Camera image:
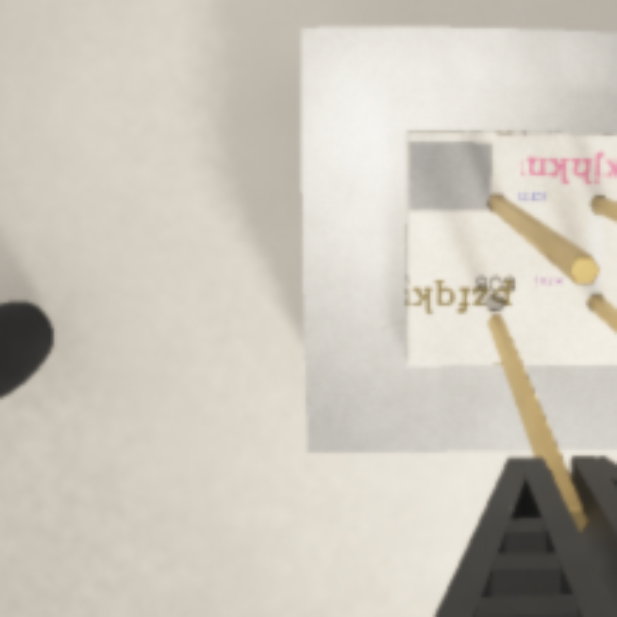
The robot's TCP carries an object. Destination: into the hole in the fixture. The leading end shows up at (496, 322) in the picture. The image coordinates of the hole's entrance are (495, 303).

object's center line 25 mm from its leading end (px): (511, 360)

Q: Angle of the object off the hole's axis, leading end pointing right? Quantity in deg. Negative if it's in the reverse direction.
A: 1

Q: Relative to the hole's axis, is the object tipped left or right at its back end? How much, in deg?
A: 1 deg left
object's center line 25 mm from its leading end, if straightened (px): (513, 355)

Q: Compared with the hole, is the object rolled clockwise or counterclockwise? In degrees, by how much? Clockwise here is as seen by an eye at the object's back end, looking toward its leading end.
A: Hard to tell from this view: probably between 7 deg clockwise and 30 deg counterclockwise. I'd look again from closer, or from another side.

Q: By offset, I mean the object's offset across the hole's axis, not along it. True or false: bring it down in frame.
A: False

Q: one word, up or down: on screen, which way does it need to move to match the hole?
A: up
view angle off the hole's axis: 12 deg
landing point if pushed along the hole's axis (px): (494, 319)
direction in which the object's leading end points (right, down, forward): [-0.03, -0.25, 0.97]

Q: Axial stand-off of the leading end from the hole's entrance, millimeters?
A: Hard to tell when looking along the axis: roughly 0 to 18 mm. A side view would help.

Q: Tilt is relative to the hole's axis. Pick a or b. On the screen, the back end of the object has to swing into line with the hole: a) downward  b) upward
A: b

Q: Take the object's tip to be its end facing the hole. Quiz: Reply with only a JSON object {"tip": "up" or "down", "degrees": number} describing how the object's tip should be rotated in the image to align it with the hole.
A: {"tip": "down", "degrees": 2}
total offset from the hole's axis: 2.8 mm
